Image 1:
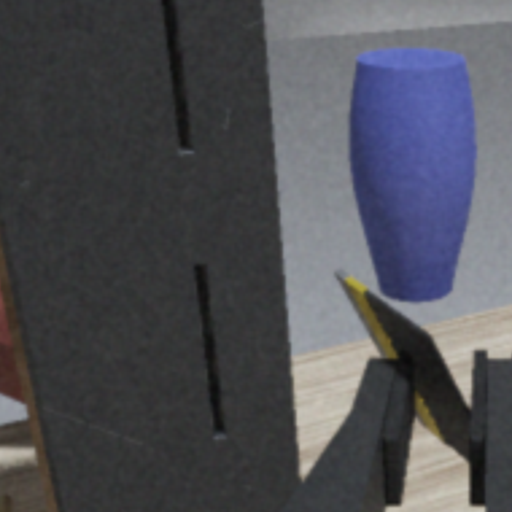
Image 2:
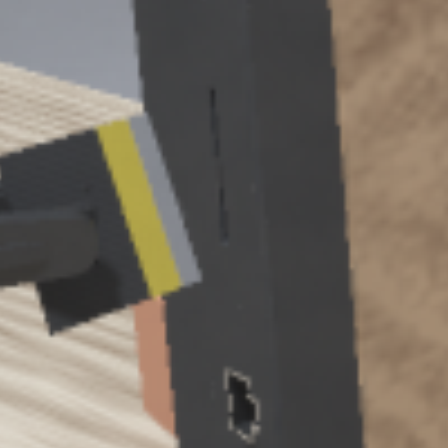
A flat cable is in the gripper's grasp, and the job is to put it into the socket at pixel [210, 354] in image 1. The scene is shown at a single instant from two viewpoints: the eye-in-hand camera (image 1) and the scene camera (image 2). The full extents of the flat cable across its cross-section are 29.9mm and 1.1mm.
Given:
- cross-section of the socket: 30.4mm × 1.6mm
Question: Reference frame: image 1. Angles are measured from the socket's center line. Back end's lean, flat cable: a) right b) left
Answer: a

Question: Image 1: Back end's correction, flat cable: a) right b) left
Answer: b

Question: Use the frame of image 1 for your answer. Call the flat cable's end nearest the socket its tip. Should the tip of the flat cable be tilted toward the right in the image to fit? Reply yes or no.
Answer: yes

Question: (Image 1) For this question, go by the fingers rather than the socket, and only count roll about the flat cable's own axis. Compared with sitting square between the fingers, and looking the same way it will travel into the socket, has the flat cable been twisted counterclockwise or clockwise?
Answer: counterclockwise

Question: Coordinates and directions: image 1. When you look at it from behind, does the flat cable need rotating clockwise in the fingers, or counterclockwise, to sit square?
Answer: clockwise

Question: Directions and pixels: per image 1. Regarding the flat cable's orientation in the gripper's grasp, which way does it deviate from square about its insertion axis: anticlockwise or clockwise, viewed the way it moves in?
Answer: Anticlockwise

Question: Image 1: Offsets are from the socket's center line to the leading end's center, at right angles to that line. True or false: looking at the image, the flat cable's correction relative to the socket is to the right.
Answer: False

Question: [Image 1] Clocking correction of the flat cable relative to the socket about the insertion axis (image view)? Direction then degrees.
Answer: CW 25 deg

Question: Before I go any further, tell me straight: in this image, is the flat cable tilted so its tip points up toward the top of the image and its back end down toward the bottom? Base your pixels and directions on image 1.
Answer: No

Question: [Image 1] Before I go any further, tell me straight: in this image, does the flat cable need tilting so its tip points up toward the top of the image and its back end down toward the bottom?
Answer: Yes

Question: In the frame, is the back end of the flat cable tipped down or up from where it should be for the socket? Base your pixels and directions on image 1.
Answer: up

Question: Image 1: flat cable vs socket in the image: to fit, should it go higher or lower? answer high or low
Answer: low
